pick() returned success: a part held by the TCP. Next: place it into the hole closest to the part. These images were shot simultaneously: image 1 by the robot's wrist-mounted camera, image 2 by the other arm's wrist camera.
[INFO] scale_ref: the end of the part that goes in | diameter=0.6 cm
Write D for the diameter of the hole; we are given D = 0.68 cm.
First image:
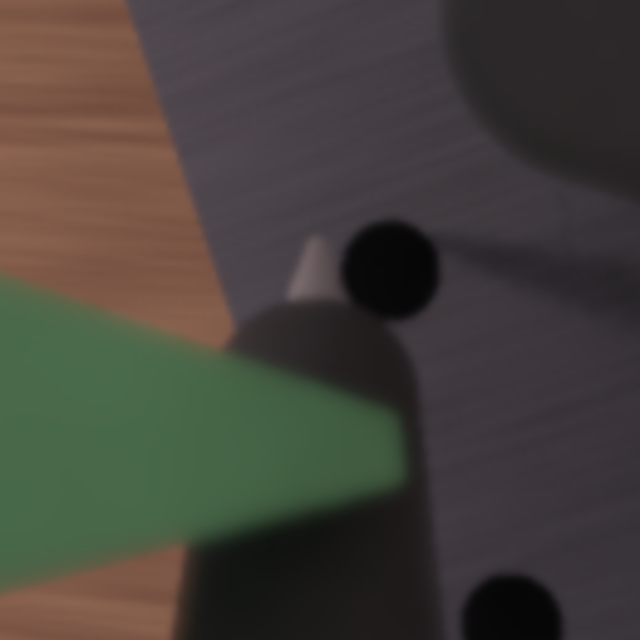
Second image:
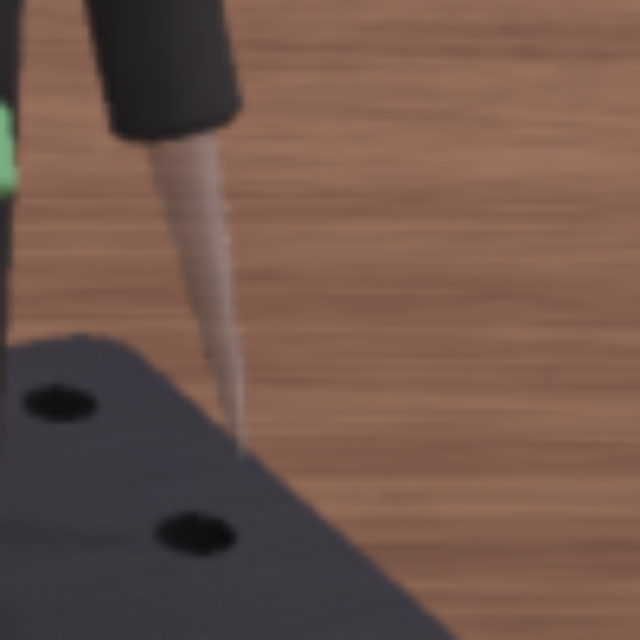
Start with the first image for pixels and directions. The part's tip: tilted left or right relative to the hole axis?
Left
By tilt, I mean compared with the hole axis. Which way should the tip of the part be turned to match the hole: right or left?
Right
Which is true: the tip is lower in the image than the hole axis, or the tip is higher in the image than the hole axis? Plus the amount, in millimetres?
1.5 mm higher
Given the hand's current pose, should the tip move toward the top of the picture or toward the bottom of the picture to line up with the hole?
Down
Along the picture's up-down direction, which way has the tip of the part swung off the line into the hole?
Upward
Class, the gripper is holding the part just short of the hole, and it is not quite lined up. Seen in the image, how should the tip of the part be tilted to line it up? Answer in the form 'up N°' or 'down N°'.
down 17°
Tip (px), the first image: (317, 246)
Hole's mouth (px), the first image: (390, 271)
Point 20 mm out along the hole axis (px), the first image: (321, 271)
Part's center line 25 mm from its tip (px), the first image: (314, 379)
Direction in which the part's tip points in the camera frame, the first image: [0.02, -0.24, 0.97]
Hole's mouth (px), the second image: (195, 534)
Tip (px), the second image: (243, 457)
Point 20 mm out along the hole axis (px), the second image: (214, 313)
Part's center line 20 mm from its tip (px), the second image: (195, 213)
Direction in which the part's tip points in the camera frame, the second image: [0.21, 0.96, 0.19]
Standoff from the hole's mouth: 7.9 mm
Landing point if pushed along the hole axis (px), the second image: (235, 542)
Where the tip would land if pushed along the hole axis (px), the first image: (345, 247)
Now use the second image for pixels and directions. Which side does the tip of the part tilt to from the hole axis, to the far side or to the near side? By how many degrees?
14° to the near side
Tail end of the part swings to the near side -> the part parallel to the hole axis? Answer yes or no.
Yes
